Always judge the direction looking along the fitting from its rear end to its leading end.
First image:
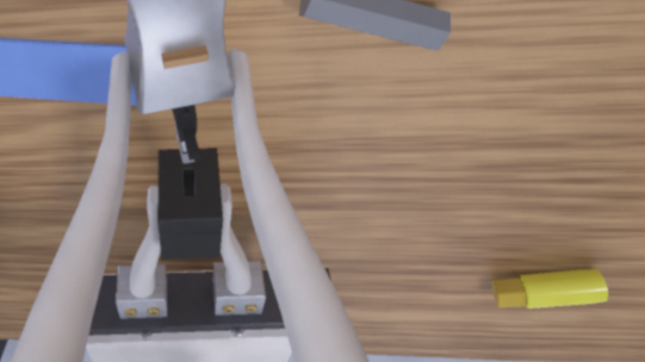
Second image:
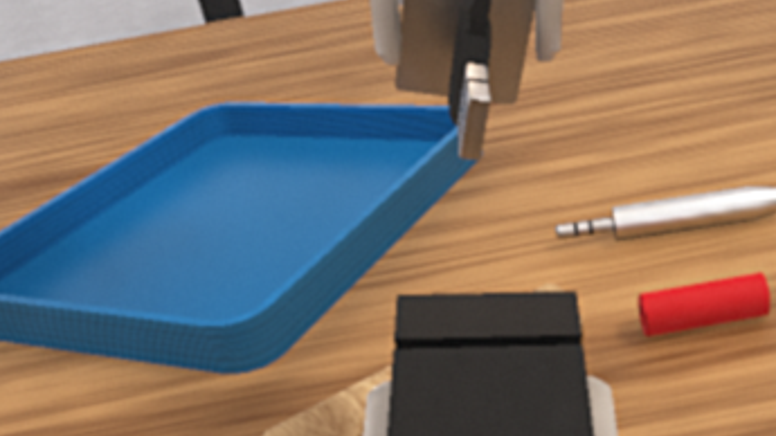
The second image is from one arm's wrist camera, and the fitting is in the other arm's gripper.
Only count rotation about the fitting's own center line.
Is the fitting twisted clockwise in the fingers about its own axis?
No
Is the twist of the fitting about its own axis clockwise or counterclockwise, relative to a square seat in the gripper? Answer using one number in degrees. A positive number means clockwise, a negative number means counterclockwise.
-10
